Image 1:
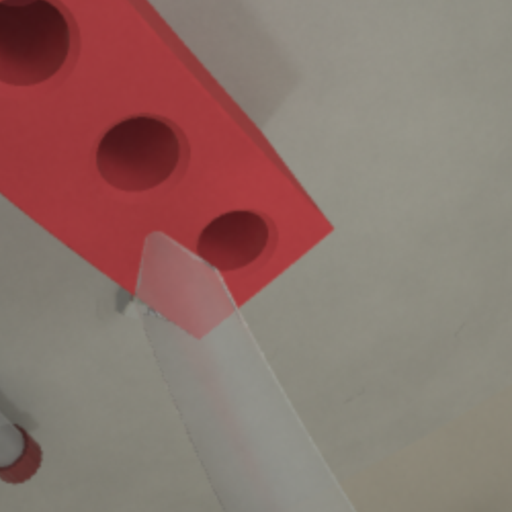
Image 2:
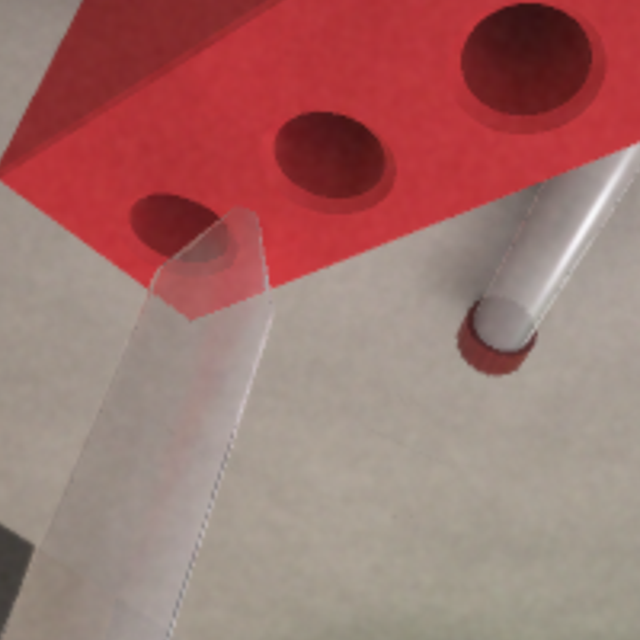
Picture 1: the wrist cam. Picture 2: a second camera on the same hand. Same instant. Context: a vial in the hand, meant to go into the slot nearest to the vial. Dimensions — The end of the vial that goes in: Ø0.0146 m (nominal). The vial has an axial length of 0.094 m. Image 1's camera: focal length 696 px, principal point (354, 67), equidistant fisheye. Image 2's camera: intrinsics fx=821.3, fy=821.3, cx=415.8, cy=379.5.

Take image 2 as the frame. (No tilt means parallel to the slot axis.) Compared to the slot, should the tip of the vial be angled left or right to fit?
Left.

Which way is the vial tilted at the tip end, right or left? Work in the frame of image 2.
Right

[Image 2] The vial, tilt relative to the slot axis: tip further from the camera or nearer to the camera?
nearer

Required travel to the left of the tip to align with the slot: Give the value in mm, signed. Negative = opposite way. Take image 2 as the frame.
-9

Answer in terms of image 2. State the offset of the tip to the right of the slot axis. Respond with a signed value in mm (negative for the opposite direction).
-9
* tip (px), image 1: (155, 239)
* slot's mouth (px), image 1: (140, 160)
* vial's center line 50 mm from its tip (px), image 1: (276, 491)
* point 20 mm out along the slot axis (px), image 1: (167, 226)
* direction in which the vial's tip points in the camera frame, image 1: [-0.48, -0.47, 0.74]
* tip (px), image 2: (244, 216)
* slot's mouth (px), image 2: (328, 165)
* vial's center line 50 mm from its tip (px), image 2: (102, 599)
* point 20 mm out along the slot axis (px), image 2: (305, 279)
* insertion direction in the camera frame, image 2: [0.08, -0.84, 0.54]
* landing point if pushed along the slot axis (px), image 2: (261, 156)
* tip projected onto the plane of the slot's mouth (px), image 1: (140, 202)
